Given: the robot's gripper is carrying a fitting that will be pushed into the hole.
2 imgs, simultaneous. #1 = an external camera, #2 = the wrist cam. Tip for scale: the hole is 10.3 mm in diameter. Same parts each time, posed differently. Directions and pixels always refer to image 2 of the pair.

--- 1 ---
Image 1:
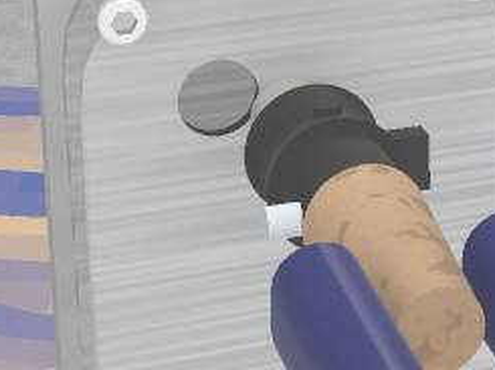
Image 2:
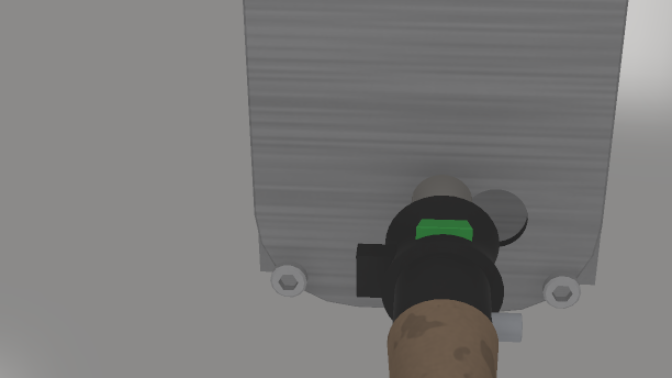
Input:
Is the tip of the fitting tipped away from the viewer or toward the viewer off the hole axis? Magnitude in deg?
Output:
4° toward

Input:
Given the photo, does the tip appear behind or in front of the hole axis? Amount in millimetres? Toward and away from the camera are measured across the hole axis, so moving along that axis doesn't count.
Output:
4 mm in front

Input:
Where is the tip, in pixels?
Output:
(441, 200)

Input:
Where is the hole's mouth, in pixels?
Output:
(495, 218)

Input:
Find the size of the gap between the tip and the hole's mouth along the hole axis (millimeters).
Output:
0

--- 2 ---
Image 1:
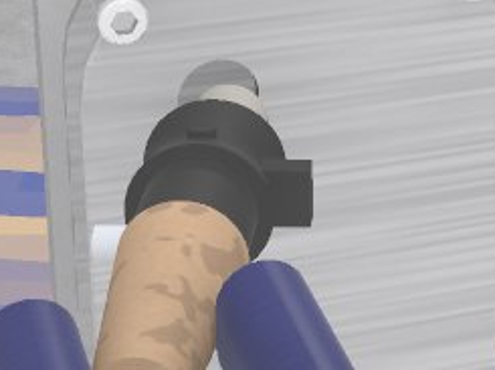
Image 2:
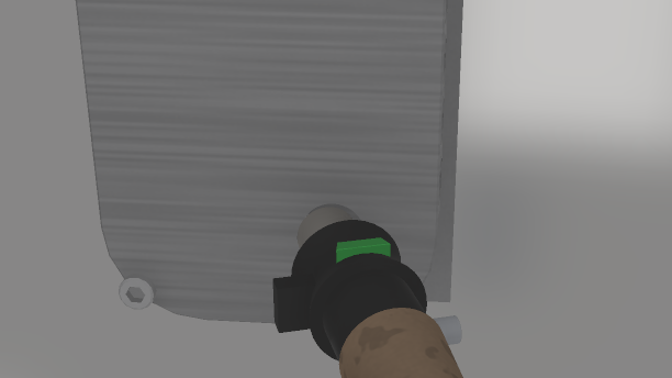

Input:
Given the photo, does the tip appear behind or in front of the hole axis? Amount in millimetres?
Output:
1 mm in front

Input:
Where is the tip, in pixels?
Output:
(326, 233)

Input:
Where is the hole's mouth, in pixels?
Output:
(333, 232)

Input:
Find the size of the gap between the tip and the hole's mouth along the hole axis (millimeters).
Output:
3
